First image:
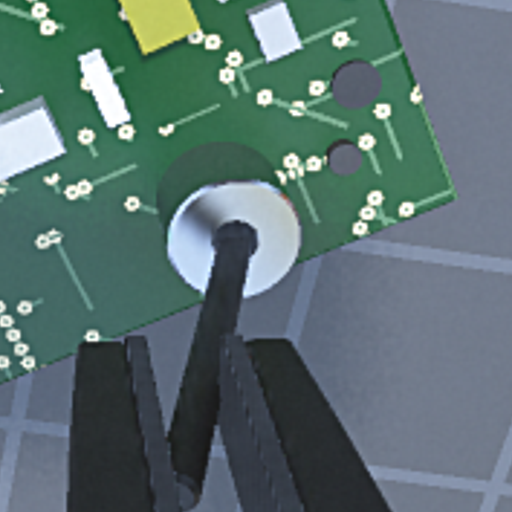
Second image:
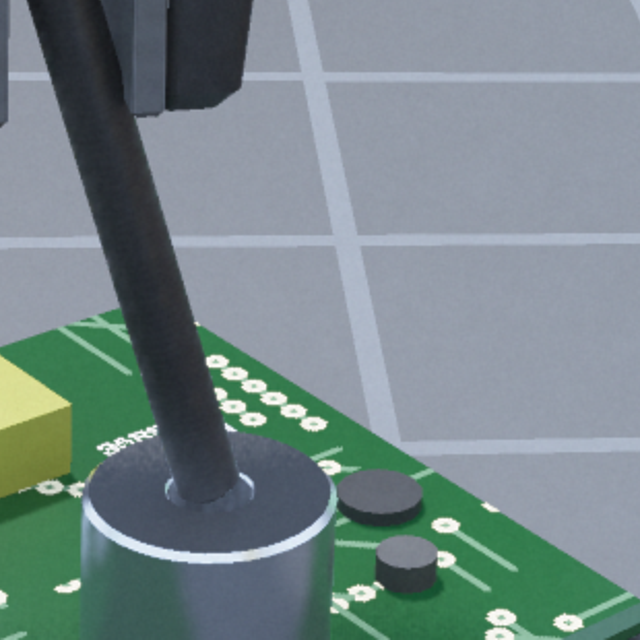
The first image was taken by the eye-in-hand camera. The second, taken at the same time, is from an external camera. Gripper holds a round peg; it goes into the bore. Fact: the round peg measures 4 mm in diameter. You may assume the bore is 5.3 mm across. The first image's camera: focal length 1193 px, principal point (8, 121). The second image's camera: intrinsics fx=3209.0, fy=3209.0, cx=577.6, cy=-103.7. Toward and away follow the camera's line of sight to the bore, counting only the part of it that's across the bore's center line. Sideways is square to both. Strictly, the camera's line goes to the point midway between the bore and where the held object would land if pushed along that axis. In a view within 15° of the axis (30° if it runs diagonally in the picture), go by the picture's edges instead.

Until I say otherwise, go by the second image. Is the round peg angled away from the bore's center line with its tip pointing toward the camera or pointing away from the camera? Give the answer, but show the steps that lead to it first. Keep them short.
If it were straight, the round peg would be seen about 60° from end-on
It's seen about 55° from end-on
Its back end leans 60 - 55 = 5° toward the camera, so its tip points away from the camera
So: Away
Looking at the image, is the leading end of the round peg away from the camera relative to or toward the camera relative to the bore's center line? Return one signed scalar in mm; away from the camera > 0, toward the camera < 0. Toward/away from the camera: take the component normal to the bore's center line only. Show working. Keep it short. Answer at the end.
The second image: tip at (209, 488), bore at (210, 489)
The first image: tip at (234, 249), bore at (235, 241)
Let g be the gap along the axis, d the offset away from the second image's camera, and s the offset to the right in the second image
s ≈ 0.0 mm
In the second image it looks 0.1 mm out along the axis: 0.86 g + 0.51 d = 0.1
In the first image it looks 0.8 mm out along the axis: 0.48 g - 0.71 d + 0.51 s = 0.8
Solving: g = 0.6 mm, d = -0.7 mm
So: -0.7
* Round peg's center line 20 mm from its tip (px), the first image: (212, 343)
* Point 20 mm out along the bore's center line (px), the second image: (220, 197)
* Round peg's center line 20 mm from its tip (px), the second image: (129, 218)
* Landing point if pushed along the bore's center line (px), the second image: (209, 496)
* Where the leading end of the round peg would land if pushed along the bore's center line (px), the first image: (233, 247)
